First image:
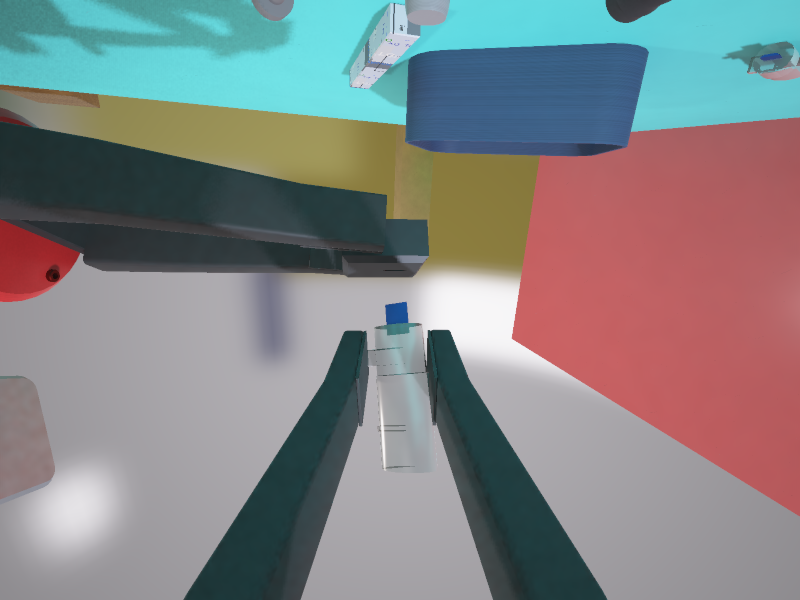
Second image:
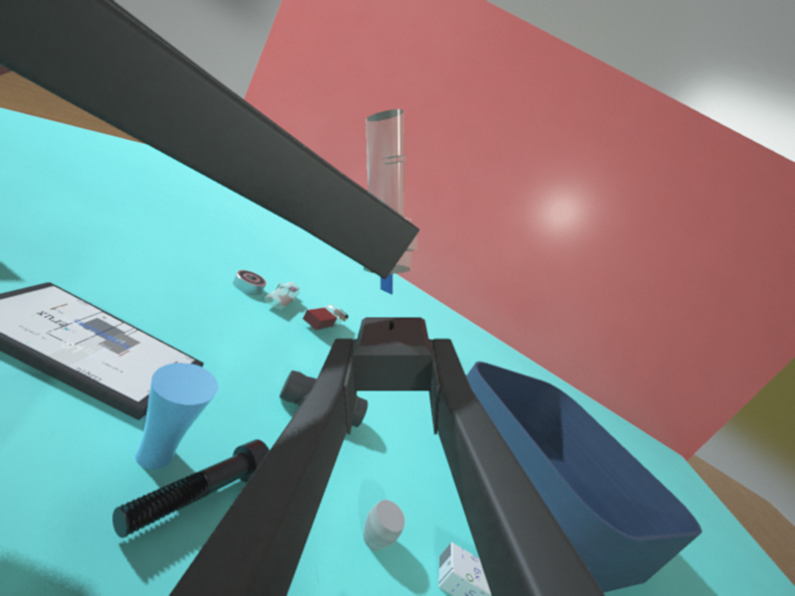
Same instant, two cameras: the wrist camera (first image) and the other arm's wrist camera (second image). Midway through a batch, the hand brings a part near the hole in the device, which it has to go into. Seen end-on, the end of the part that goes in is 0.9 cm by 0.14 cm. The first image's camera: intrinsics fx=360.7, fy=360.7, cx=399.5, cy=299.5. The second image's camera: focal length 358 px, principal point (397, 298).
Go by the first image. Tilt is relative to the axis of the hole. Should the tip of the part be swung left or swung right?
It should be swung right.
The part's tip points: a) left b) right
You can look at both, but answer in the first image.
a
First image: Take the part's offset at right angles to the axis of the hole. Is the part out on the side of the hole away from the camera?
No
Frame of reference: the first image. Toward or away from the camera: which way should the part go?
Away from the camera
